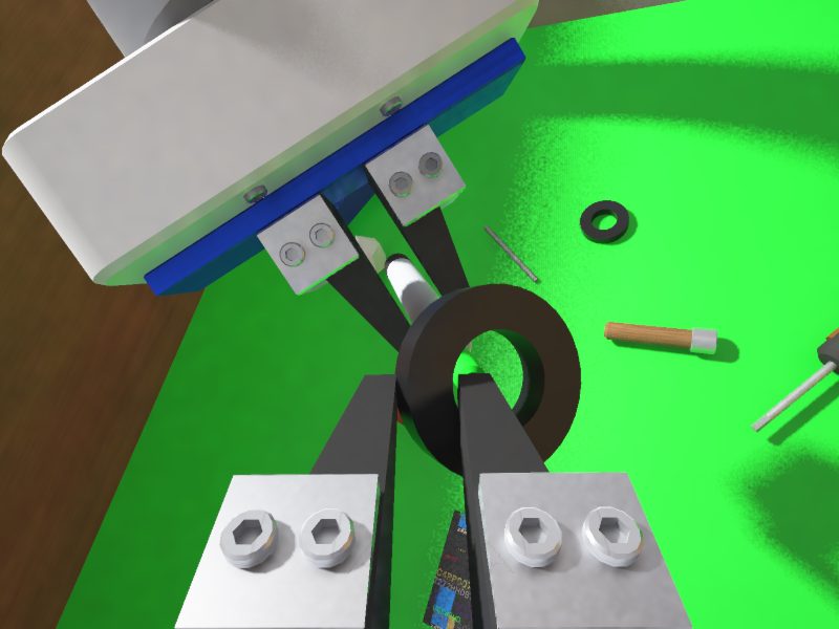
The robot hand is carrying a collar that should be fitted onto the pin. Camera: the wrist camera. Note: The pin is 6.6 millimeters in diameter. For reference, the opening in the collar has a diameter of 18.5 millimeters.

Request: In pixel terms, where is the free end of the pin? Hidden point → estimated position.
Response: (472, 382)
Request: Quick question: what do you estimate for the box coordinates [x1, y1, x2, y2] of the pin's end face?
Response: [461, 372, 482, 392]
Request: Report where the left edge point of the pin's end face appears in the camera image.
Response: (461, 383)
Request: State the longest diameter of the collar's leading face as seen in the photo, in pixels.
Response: 184
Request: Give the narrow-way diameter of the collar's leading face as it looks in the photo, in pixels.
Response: 161
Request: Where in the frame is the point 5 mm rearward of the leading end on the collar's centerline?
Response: (494, 380)
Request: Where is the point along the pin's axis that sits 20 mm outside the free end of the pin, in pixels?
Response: (506, 435)
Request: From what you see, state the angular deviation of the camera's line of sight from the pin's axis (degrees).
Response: 31
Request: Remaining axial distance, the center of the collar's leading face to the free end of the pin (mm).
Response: 6.3 mm
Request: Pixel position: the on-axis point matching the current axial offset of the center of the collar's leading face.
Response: (481, 396)
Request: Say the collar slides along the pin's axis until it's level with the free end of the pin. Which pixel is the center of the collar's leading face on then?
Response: (471, 364)
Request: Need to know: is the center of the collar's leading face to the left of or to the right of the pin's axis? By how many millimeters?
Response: 0.3 mm left
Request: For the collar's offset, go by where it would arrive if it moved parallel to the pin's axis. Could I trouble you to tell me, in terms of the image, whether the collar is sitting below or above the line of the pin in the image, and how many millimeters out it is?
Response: Above, 4.0 mm
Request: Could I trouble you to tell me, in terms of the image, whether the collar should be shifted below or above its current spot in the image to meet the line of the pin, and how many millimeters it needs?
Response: Below, 4.0 mm
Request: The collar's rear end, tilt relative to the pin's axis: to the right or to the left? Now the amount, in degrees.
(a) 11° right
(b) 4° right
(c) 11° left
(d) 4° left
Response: a
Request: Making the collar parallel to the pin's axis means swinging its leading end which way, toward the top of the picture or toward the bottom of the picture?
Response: up
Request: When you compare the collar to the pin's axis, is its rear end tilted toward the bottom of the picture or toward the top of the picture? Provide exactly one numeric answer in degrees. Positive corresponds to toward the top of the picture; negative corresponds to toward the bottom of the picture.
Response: +18
